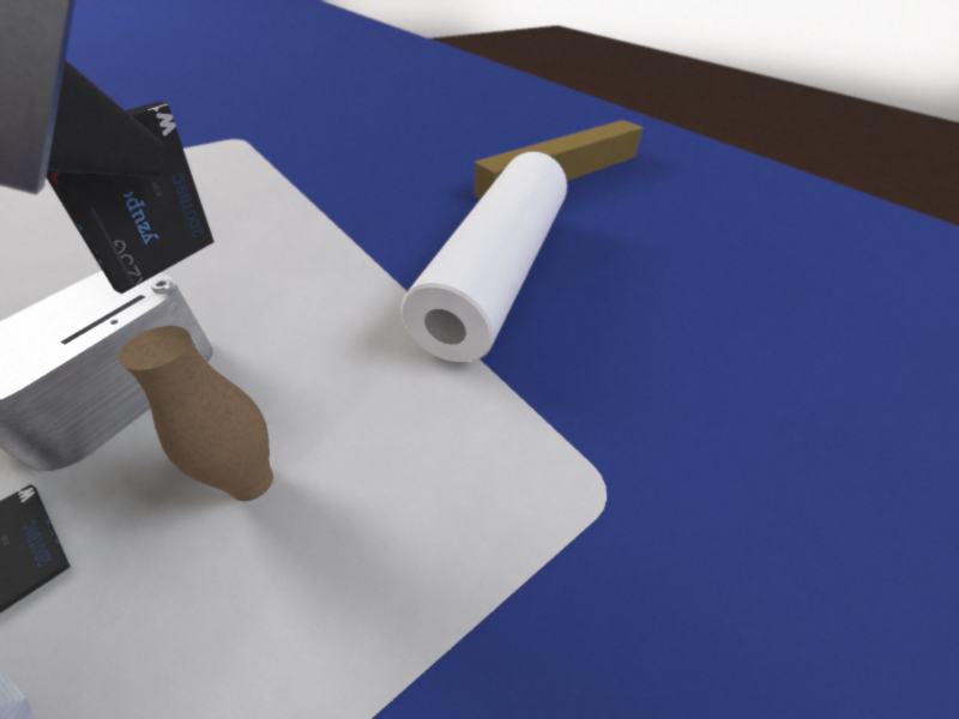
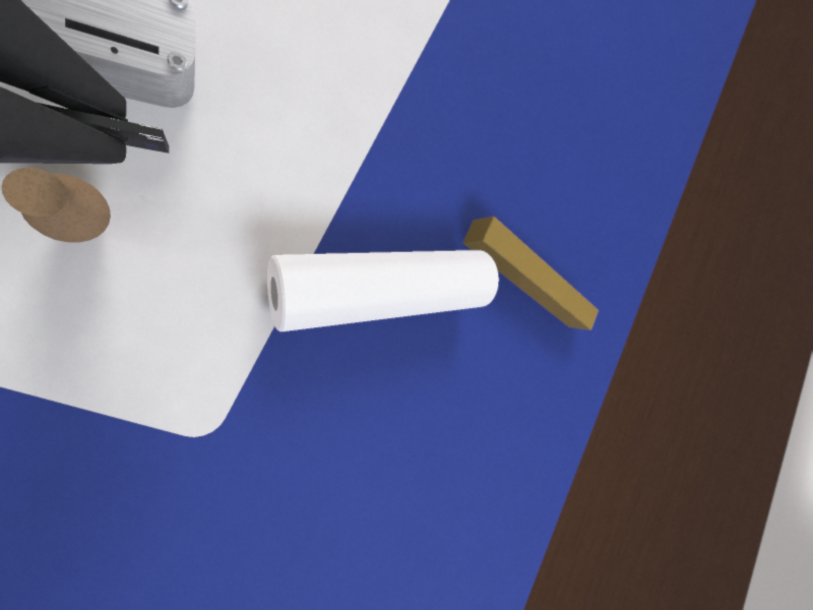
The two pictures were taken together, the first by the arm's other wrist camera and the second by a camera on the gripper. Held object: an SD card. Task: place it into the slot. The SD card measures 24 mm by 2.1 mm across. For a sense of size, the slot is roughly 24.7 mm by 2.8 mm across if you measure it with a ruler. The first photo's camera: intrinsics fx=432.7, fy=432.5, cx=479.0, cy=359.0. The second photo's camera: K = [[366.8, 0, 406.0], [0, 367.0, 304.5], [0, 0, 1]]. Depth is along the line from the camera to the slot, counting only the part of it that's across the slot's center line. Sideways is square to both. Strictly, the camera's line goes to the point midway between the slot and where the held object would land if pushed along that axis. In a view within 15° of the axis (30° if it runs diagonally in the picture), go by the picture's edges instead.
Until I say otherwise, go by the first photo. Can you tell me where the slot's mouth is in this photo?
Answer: [105, 318]
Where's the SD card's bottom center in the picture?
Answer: [168, 265]
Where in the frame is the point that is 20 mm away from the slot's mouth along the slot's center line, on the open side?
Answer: [60, 260]
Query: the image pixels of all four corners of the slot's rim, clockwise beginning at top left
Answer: [58, 342], [140, 294], [146, 296], [65, 345]
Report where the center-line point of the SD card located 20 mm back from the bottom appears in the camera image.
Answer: [131, 183]
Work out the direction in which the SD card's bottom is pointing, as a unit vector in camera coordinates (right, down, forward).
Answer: [-0.18, 0.63, 0.75]
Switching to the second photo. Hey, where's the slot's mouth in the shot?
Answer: [114, 37]
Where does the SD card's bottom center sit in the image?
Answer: [117, 140]
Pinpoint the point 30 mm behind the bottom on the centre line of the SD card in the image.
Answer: [94, 121]
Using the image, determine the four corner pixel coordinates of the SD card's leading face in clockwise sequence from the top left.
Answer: [59, 124], [169, 146], [169, 153], [60, 133]
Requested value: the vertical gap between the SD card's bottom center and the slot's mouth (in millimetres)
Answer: 28.6 mm
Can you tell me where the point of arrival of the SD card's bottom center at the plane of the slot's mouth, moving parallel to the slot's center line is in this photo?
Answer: [131, 165]
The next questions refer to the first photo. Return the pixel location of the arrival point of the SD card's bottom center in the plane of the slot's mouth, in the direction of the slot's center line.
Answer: [218, 352]
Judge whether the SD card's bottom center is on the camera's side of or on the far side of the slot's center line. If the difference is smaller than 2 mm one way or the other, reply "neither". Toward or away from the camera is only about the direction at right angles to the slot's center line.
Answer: camera's side
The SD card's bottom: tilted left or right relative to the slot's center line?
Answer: left
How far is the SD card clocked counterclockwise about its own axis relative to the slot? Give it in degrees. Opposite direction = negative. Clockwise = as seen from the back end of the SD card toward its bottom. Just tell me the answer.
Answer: 0.0
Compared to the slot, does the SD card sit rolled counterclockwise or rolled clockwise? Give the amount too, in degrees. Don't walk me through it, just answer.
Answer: 0.0°
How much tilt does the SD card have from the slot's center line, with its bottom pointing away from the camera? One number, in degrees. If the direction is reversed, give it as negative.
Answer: 9.2
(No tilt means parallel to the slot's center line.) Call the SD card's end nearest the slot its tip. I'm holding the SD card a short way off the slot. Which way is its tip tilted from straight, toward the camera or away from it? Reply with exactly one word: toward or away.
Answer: away
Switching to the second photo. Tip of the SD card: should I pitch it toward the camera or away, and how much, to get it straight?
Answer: Toward, 9.4°
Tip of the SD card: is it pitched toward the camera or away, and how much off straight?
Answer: Away, 9.4°
